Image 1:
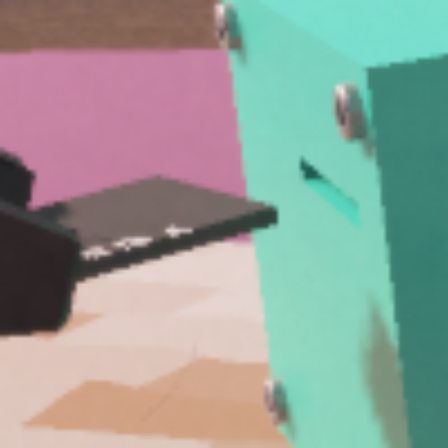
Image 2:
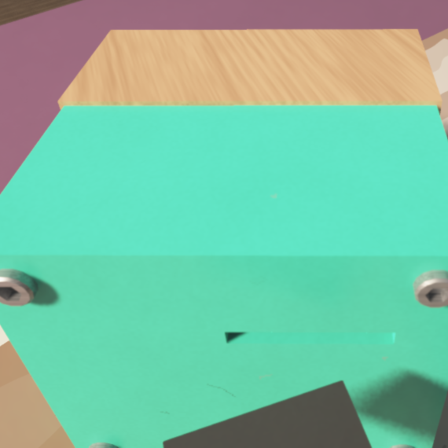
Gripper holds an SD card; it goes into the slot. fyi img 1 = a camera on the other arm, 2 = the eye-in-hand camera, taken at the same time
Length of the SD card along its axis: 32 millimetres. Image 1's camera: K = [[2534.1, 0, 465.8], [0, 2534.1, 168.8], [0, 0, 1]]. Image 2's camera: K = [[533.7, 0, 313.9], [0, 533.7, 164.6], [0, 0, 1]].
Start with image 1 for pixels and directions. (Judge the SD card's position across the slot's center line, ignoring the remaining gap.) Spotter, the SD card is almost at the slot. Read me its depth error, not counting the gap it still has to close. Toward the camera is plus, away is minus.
-7 mm

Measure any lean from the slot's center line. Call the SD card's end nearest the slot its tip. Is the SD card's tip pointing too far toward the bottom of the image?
No

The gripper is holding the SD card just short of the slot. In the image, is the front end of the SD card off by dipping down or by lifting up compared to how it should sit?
up

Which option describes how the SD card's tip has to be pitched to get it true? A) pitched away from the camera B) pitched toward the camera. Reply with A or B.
B

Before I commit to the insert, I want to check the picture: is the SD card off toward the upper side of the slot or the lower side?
It's off toward the upper side in the picture.
